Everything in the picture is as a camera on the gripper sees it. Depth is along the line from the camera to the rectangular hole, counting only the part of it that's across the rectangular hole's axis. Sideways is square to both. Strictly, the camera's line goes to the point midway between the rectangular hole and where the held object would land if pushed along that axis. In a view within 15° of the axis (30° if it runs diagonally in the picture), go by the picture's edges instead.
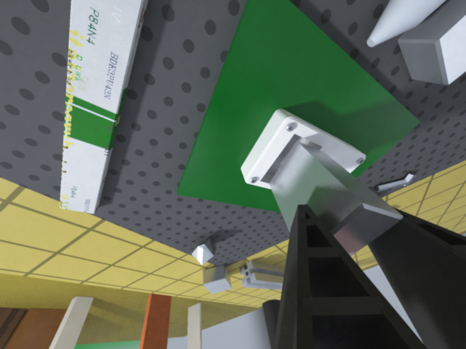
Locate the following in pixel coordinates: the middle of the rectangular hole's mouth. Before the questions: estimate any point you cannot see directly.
(289, 164)
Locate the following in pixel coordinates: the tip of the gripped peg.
(293, 167)
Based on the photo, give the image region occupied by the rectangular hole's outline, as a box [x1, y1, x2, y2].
[259, 133, 322, 188]
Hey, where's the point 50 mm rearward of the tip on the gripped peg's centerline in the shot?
(335, 223)
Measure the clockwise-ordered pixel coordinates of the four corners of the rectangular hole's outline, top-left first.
(294, 133), (322, 146), (286, 188), (259, 181)
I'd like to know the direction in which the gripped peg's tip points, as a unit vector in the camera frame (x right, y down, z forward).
[-0.07, -0.55, 0.83]
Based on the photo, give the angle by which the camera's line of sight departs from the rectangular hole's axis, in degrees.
47°
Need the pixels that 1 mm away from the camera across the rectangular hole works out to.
0.9
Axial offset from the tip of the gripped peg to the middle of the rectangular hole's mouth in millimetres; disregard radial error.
2.6 mm
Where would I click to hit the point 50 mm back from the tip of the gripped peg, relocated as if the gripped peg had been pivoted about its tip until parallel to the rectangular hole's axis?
(342, 229)
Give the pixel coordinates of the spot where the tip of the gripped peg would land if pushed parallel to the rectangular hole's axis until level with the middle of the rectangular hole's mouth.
(292, 165)
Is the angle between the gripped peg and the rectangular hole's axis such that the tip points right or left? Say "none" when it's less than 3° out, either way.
none
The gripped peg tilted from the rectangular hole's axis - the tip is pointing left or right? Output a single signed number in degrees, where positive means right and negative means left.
1
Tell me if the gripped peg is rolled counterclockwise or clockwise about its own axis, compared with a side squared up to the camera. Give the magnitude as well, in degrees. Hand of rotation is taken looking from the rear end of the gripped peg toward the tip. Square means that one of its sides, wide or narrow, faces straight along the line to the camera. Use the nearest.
counterclockwise, 28°
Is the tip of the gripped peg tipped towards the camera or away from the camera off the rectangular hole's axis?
away
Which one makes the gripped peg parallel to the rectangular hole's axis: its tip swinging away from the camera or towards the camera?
towards
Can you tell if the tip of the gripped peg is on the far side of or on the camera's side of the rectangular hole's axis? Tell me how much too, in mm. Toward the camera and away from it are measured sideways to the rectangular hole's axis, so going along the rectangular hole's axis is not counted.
far side, 2.2 mm
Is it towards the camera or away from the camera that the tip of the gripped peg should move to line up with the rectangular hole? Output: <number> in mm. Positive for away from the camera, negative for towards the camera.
-2.2
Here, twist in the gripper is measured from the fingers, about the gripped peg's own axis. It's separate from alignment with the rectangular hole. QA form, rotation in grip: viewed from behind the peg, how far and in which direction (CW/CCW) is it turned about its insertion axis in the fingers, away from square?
22° CW
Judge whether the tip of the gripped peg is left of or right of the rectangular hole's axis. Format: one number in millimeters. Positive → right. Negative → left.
1.0
